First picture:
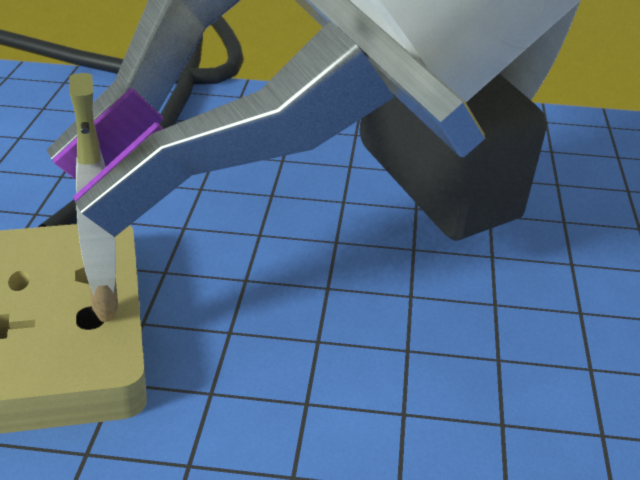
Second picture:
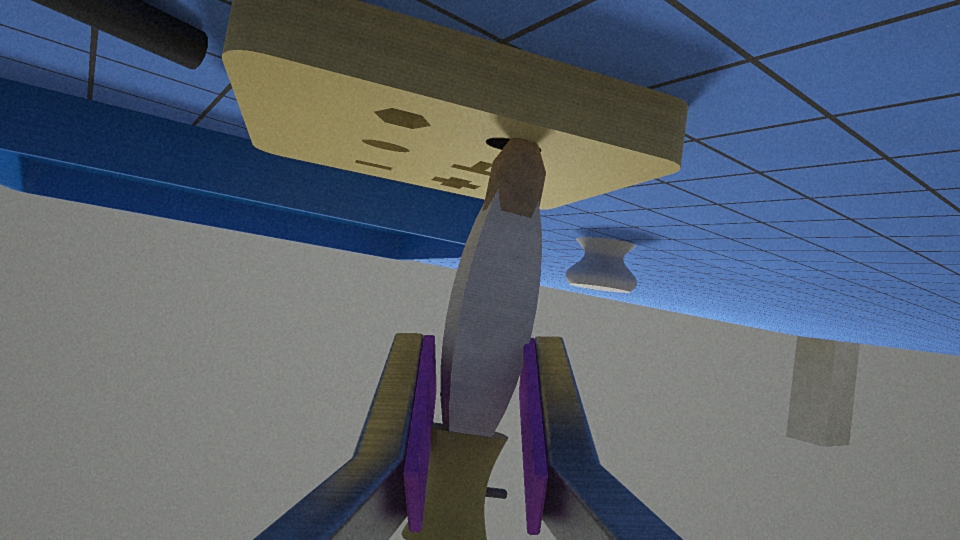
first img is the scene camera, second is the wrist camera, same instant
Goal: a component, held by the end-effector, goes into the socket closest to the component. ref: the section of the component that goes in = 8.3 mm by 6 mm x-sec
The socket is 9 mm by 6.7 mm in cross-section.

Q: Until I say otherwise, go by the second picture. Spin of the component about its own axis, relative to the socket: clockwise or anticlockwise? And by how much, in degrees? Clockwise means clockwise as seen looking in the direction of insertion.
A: 1° anticlockwise
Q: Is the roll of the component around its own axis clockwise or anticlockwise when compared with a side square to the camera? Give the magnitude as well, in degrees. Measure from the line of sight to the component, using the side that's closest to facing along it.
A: 18° clockwise
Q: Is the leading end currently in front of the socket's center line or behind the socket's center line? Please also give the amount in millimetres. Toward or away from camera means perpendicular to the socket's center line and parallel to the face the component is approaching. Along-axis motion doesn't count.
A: 3.4 mm in front
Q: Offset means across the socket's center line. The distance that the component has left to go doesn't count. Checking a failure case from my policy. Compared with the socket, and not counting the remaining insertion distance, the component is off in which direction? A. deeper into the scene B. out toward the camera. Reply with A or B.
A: B
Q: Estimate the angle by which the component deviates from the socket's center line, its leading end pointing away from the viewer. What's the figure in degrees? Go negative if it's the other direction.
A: 1
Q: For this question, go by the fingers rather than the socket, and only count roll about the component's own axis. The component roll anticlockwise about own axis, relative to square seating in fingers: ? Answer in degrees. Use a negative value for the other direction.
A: -17
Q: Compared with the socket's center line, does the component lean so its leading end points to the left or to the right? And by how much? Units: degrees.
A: 3° right
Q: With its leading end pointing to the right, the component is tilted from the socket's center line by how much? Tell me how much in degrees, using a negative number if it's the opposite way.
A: 3
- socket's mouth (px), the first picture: (90, 317)
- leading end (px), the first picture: (106, 316)
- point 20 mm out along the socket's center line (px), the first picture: (81, 248)
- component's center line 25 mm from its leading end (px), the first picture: (96, 225)
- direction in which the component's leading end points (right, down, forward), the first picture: [-0.03, 0.86, 0.51]
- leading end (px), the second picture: (524, 142)
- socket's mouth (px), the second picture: (513, 146)
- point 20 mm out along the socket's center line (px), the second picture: (494, 272)
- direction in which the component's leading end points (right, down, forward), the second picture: [0.20, -0.98, 0.09]
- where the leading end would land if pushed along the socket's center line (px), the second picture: (524, 141)
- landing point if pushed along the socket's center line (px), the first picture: (106, 317)
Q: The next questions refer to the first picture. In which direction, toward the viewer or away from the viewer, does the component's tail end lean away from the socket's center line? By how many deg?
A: 3° away
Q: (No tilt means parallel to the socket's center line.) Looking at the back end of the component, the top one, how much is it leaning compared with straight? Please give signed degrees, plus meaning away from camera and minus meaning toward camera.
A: +3°
